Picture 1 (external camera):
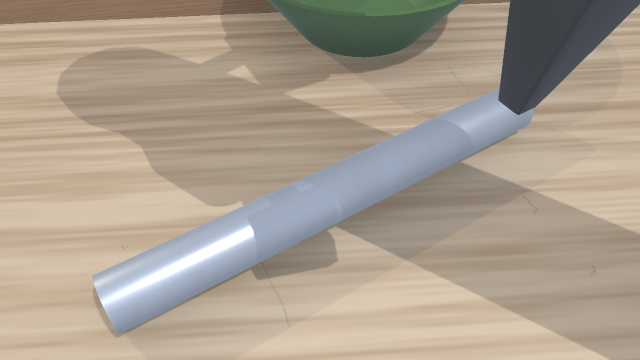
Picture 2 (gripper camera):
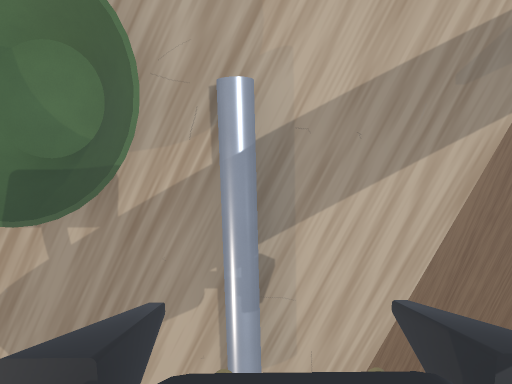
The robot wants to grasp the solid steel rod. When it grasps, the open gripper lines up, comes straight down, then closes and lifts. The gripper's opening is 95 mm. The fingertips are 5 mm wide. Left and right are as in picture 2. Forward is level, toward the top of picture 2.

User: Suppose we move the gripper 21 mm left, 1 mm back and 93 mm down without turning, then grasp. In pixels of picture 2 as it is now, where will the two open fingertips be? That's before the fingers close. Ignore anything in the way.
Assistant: (168, 245) and (306, 244)

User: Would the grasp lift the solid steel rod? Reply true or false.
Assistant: false

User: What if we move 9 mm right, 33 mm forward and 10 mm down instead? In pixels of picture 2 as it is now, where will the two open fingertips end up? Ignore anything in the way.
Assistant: (188, 225) and (406, 223)

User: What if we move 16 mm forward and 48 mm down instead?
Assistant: (186, 239) and (358, 238)
